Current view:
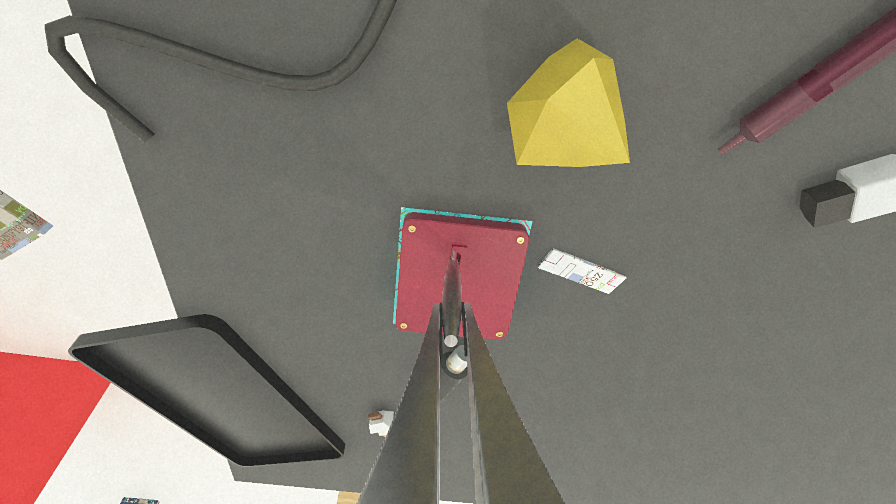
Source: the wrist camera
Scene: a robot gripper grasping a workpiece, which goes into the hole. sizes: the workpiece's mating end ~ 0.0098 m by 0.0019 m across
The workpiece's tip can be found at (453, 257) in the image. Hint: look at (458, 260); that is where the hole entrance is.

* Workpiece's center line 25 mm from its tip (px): (452, 280)
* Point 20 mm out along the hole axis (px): (459, 278)
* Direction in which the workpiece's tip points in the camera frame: [0.02, -0.48, 0.87]
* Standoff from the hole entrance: 4.2 mm
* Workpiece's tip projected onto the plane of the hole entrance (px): (453, 253)
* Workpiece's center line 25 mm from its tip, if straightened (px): (454, 280)
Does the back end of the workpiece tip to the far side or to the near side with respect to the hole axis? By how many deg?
0°
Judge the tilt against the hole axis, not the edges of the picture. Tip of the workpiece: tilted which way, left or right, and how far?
2° to the right
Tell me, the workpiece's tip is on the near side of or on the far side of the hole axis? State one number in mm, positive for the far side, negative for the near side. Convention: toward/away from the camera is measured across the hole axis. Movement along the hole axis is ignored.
-4.6
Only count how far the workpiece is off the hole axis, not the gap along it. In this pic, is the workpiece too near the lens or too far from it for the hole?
Too near
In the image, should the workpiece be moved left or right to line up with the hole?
Right
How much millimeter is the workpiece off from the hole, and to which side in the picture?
2.6 mm to the left
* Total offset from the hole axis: 5.2 mm
